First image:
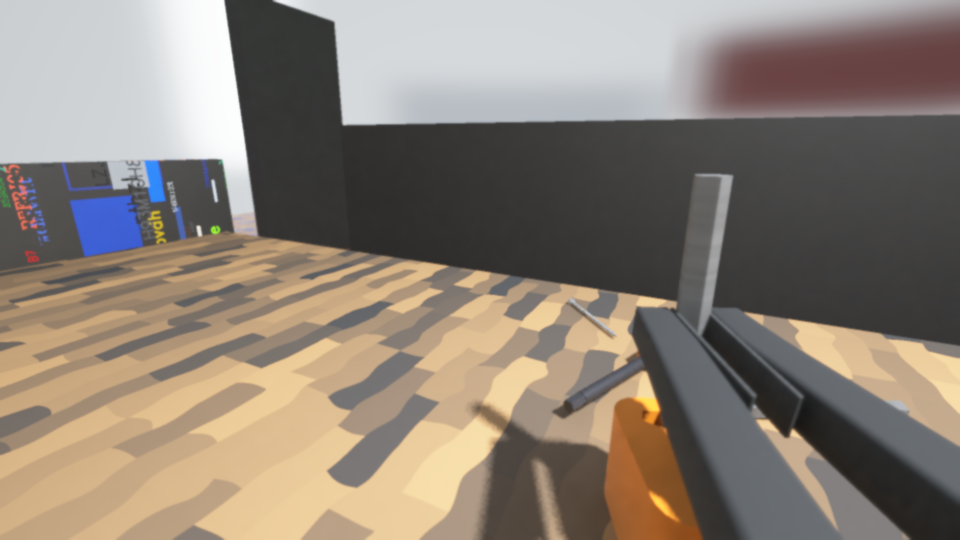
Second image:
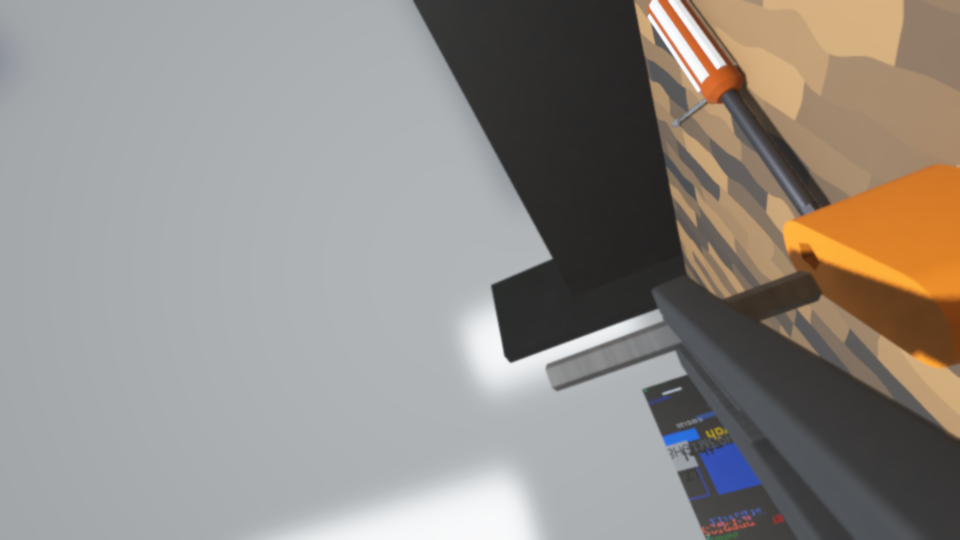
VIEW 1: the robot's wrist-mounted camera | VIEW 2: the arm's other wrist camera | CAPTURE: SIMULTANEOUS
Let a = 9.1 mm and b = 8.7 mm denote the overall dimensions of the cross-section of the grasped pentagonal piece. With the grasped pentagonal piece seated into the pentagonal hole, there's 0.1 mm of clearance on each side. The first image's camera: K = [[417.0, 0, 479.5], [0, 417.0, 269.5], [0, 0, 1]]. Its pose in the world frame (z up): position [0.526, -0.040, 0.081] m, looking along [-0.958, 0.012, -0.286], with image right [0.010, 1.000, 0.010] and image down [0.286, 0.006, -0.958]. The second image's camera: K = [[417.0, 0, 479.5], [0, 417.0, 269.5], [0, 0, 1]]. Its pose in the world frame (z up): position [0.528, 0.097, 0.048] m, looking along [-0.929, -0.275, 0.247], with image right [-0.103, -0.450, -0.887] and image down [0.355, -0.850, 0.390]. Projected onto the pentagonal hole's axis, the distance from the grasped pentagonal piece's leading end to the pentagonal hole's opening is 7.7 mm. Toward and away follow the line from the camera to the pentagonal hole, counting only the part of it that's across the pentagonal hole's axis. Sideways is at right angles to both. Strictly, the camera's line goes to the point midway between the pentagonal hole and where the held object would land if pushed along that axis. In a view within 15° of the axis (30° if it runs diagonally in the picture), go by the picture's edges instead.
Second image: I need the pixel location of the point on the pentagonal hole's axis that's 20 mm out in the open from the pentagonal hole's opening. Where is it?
x=738, y=281
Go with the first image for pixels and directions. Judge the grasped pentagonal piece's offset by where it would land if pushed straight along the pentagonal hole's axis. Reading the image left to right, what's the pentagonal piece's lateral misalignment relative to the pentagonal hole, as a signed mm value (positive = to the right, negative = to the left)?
+6.2 mm
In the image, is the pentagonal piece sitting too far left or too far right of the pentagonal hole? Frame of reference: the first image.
Right
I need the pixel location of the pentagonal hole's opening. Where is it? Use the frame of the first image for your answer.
x=654, y=417
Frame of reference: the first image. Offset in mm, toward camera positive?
12.5 mm
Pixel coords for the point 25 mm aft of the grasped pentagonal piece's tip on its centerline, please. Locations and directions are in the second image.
x=716, y=318
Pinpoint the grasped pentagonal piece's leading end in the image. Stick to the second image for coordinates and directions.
x=811, y=284
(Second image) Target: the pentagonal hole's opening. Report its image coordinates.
x=808, y=255
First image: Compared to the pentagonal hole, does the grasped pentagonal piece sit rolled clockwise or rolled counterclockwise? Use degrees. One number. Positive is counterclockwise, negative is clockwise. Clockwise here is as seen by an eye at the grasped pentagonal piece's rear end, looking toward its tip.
1
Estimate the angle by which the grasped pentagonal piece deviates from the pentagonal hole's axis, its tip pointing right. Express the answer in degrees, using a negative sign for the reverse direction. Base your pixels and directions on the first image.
1
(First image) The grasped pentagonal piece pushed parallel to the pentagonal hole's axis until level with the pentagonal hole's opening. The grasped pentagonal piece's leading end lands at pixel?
x=671, y=445
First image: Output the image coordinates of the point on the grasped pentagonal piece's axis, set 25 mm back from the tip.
x=685, y=352
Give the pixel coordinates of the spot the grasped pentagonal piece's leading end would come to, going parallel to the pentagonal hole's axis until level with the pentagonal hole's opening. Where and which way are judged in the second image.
x=842, y=273
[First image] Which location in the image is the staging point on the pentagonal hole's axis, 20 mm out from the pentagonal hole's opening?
x=662, y=366
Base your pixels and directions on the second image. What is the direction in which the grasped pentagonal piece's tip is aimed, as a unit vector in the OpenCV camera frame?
[0.88, -0.40, -0.26]
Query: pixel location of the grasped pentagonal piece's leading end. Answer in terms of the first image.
x=675, y=424
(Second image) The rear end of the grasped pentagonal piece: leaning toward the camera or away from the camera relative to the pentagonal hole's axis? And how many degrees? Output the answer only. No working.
away, 1 degree
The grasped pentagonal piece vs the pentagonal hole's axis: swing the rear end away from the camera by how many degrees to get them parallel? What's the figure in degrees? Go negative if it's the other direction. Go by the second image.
-1
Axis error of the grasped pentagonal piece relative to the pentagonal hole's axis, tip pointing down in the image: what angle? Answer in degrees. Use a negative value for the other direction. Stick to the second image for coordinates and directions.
0
